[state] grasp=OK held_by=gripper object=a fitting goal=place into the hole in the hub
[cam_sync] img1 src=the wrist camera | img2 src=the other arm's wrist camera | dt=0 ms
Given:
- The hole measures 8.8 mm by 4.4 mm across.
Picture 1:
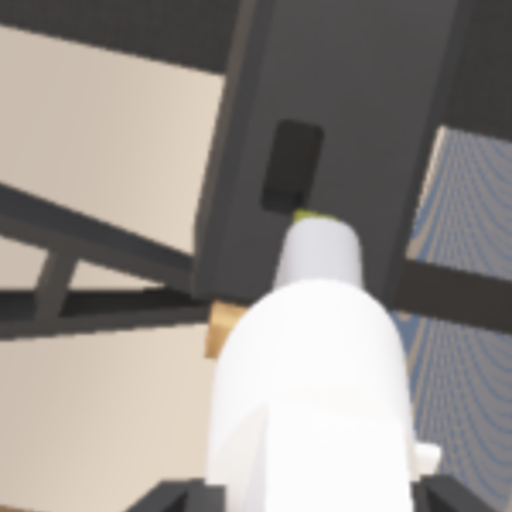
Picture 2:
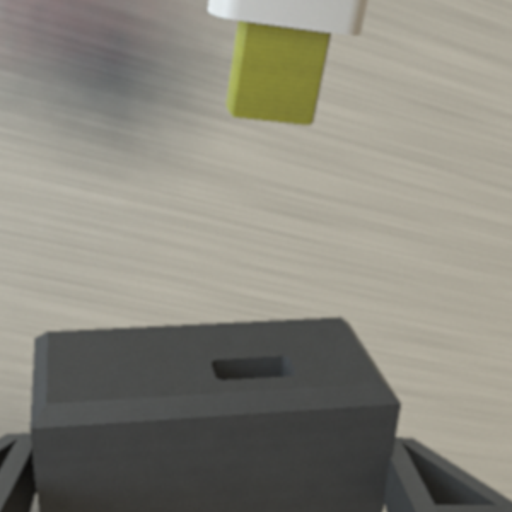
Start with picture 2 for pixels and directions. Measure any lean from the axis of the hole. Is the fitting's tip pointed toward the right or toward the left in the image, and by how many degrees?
Toward the left, 7°
